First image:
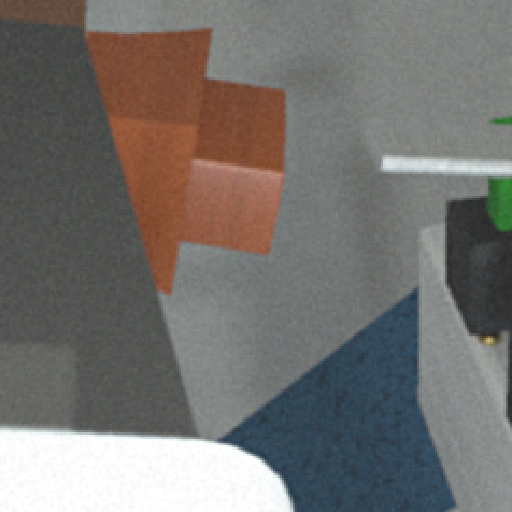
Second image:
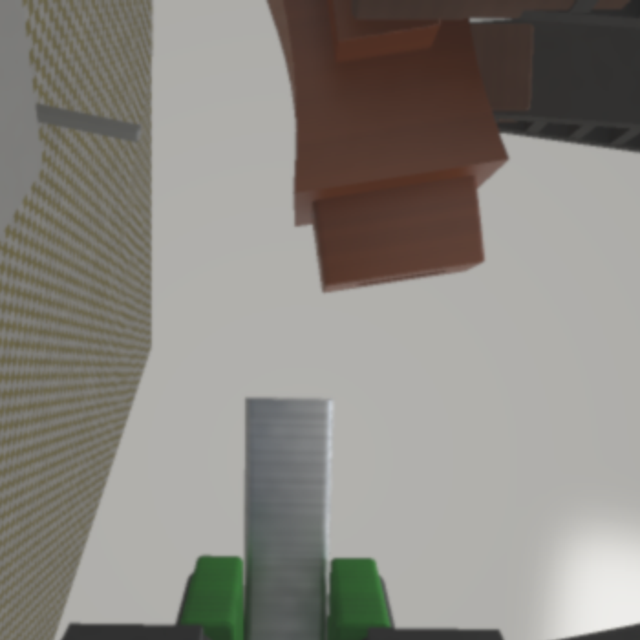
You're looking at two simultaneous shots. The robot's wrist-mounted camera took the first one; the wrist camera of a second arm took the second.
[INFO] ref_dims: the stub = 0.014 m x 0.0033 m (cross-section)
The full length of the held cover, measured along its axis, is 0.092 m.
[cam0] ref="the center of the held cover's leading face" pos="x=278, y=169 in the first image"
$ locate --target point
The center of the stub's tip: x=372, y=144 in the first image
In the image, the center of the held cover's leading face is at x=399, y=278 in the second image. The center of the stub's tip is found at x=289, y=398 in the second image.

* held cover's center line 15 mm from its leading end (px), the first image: x=177, y=153
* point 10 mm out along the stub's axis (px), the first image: x=312, y=141
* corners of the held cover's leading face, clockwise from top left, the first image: x=286, y=87, x=285, y=173, x=268, y=258, x=272, y=164
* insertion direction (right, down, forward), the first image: [0.99, 0.06, 0.13]
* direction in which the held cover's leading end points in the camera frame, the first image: [0.99, 0.15, -0.01]
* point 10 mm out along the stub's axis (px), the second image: x=290, y=334
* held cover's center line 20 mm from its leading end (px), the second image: x=382, y=149
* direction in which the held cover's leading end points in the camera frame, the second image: [0.15, 0.98, 0.15]
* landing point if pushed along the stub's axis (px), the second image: x=394, y=397
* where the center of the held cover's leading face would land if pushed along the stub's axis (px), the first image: x=404, y=174
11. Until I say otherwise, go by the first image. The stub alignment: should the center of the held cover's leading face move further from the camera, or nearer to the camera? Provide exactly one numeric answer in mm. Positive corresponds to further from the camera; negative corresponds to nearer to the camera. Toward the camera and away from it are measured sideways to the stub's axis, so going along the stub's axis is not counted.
17.5
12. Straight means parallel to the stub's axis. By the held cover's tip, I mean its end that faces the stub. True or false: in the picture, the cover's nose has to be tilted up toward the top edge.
True
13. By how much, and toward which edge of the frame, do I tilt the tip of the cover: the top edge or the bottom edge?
6° toward the top edge
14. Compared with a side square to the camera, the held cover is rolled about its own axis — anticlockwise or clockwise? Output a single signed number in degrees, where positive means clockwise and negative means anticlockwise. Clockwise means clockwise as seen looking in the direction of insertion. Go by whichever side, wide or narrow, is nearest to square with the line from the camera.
32
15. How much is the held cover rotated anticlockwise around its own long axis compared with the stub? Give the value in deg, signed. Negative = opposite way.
-1
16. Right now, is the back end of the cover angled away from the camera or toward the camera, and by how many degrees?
Away from the camera, 8 degrees
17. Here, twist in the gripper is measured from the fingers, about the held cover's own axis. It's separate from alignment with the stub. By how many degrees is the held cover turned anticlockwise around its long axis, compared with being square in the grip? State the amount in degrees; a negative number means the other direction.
0
